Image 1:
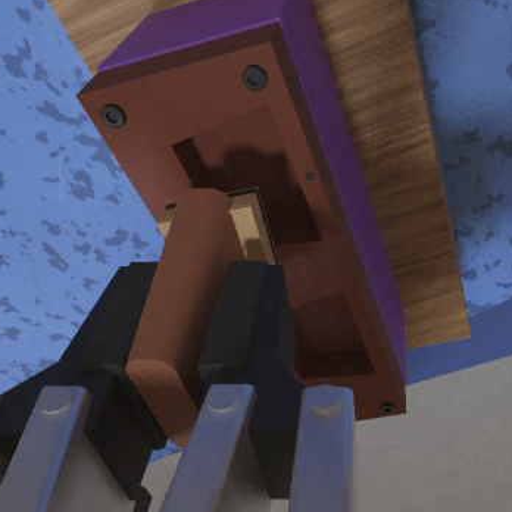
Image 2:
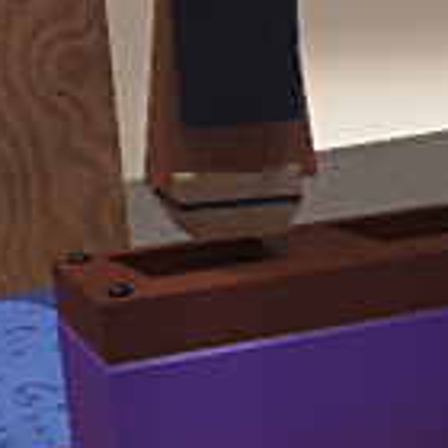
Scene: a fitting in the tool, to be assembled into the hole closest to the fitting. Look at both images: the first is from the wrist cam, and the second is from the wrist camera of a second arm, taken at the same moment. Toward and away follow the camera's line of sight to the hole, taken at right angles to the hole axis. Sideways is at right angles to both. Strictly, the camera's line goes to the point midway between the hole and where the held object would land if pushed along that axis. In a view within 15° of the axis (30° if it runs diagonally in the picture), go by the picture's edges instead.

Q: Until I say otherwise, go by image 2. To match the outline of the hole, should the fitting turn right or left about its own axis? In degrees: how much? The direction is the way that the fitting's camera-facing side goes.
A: 9 degrees right
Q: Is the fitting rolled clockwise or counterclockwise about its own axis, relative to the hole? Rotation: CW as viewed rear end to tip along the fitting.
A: Clockwise
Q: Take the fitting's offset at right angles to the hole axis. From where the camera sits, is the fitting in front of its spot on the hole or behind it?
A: in front
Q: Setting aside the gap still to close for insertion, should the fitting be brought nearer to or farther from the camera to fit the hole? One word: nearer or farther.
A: farther
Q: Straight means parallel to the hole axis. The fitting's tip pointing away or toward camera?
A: away
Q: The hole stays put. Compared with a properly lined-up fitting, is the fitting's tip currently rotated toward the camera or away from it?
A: The tip is rotated 2° away from the camera.
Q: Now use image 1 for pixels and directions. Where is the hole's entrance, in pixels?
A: (249, 190)
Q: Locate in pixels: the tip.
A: (236, 232)
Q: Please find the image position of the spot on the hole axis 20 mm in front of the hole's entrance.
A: (233, 239)
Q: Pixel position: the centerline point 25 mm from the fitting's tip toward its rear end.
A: (211, 303)
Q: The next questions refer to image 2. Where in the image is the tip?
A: (233, 228)
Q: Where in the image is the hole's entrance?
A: (198, 256)
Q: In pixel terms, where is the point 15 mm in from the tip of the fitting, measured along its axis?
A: (230, 159)
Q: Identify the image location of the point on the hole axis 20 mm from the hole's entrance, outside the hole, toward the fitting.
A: (191, 164)
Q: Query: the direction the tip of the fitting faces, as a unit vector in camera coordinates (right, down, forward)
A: [0.03, 0.90, 0.44]
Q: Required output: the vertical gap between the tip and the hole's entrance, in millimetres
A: 6.2
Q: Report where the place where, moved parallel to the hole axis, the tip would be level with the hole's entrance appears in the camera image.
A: (235, 257)
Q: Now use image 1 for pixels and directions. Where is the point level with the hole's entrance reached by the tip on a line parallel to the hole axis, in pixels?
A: (241, 218)
